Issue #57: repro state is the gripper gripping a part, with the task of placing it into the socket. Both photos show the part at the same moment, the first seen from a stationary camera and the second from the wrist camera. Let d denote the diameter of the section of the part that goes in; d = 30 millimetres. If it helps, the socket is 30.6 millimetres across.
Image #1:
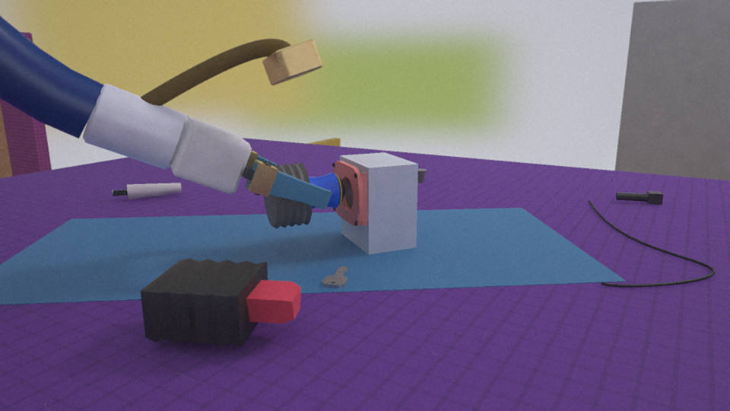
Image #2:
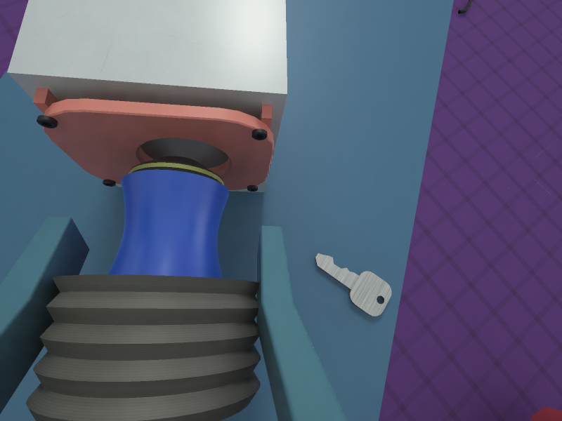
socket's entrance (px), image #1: (346, 193)
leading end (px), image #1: (342, 189)
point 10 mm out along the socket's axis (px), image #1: (336, 194)
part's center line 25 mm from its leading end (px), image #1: (317, 192)
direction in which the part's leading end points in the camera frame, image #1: [0.93, -0.11, 0.36]
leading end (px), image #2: (180, 166)
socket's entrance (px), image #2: (185, 161)
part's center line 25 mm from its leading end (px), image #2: (172, 238)
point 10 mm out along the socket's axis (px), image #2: (183, 187)
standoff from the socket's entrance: 4 mm
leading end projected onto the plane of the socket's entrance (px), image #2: (181, 155)
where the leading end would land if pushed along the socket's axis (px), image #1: (346, 189)

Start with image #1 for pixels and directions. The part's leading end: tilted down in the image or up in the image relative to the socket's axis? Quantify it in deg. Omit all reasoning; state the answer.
1° up

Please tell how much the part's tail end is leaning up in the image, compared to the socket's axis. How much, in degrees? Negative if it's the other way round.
-1

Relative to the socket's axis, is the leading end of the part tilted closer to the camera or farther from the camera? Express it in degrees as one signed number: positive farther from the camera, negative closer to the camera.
-1

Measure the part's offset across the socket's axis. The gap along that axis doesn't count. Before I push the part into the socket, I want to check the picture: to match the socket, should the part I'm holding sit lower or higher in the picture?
lower
